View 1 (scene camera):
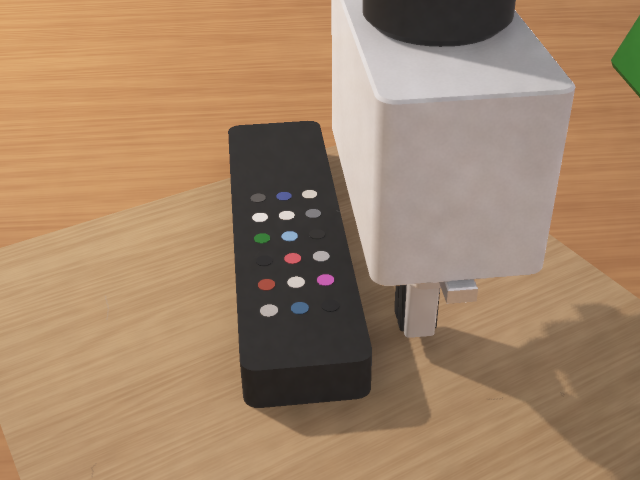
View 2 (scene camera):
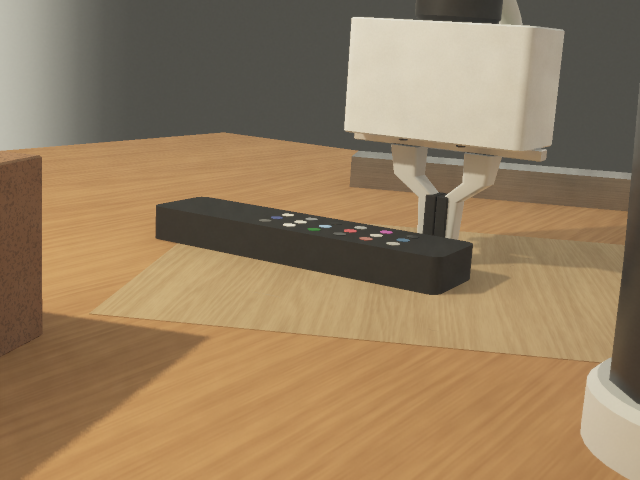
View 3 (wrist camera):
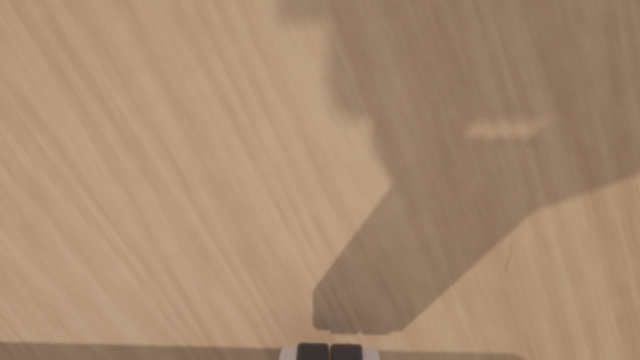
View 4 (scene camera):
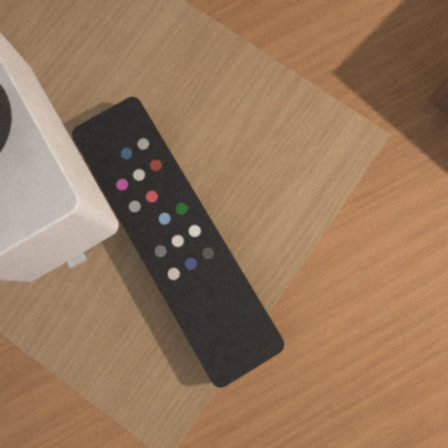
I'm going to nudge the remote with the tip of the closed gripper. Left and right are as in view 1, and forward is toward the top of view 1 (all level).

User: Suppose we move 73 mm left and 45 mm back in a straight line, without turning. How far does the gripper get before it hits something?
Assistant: About 16 mm
